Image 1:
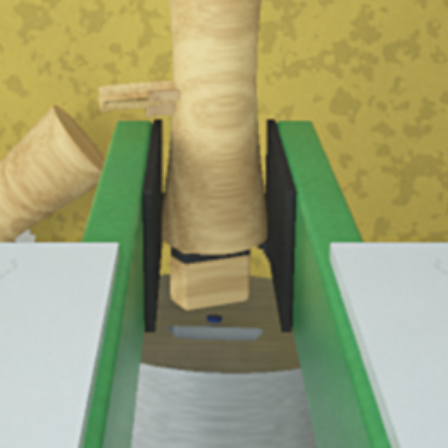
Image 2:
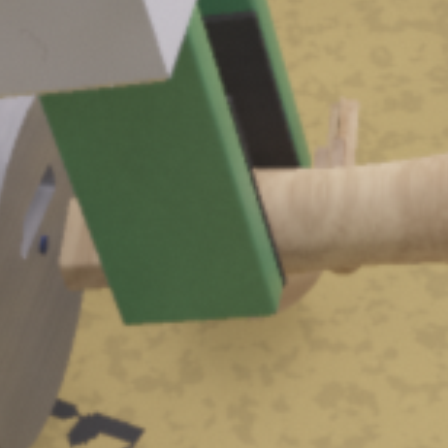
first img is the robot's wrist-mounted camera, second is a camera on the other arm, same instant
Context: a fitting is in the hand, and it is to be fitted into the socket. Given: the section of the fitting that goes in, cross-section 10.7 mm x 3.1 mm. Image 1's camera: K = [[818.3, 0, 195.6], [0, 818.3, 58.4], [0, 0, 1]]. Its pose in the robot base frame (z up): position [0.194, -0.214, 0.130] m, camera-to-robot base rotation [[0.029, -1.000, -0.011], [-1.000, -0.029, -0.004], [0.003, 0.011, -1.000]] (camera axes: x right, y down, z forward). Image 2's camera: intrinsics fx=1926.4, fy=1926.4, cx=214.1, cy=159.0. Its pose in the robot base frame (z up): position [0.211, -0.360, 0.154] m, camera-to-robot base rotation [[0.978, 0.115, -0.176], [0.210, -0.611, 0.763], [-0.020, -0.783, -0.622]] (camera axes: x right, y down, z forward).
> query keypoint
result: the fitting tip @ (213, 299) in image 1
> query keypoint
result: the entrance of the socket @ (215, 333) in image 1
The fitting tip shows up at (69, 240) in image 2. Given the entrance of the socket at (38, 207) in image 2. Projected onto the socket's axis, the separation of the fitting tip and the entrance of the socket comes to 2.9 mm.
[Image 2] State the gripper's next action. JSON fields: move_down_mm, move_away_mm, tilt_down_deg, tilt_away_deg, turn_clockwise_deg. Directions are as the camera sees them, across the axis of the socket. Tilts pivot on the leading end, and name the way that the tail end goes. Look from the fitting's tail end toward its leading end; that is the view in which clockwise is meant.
{"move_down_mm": -3.0, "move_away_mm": -2.9, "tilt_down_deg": 11, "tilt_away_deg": 8, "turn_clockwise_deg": 17}
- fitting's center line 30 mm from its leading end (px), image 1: (215, 73)
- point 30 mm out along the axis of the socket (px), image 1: (222, 90)
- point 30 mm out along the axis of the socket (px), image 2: (331, 243)
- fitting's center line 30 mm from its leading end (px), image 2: (354, 216)
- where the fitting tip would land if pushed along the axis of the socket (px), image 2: (42, 236)
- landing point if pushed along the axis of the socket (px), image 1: (213, 322)
